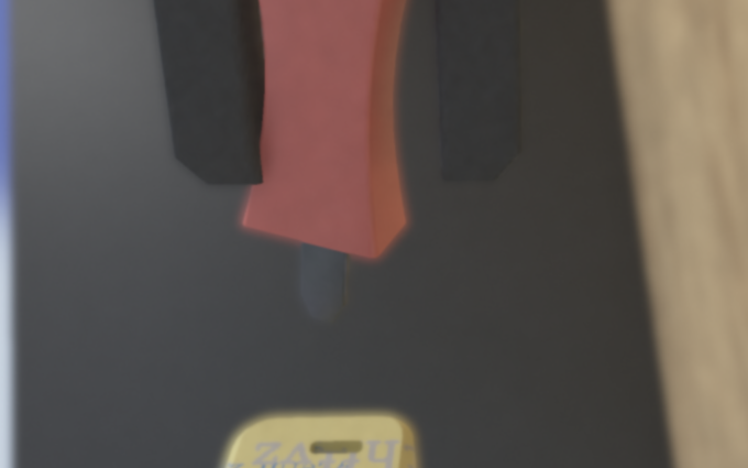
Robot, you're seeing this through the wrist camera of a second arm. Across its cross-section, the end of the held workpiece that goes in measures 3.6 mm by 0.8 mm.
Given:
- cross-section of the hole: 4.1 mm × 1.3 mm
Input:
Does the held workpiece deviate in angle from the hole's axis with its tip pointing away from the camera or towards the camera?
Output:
towards
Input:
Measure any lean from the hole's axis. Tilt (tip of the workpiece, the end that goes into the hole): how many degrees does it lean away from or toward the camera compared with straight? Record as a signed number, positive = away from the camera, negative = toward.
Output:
-2°
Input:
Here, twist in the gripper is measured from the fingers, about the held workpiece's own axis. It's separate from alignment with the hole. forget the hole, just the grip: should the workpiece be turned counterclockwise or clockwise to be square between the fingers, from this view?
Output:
counterclockwise
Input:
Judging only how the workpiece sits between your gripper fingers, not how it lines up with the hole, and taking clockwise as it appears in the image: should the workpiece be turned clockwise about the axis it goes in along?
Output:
No
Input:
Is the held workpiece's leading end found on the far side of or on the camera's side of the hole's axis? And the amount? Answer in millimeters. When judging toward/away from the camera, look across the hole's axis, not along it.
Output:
2.4 mm to the far side
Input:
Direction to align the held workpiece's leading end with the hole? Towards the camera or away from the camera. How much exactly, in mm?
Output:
2.4 mm towards
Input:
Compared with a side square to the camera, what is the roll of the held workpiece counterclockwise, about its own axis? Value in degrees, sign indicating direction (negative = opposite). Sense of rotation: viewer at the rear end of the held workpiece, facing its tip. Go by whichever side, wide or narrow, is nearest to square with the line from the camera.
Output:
-25
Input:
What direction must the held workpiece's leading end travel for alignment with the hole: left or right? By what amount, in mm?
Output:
0.5 mm left
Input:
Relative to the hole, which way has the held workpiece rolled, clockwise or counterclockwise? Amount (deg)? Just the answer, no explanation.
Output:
16° clockwise
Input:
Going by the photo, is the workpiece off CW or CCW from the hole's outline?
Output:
It's off 16° CW.
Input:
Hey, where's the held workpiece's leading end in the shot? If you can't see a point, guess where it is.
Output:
(323, 319)
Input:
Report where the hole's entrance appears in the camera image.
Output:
(336, 447)
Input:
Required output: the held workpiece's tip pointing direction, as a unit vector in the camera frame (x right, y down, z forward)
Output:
[-0.12, 0.89, 0.44]
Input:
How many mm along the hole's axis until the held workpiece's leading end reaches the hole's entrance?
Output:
10.7 mm
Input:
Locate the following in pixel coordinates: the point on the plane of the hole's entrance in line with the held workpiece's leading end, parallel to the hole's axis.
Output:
(339, 423)
